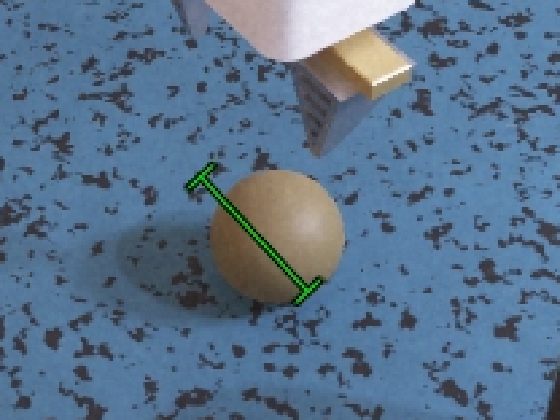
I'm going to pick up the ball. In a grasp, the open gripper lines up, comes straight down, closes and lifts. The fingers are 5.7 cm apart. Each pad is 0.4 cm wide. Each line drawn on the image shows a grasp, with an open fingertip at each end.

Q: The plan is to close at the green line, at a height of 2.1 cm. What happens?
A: It's held firmly, and lifts cleanly.
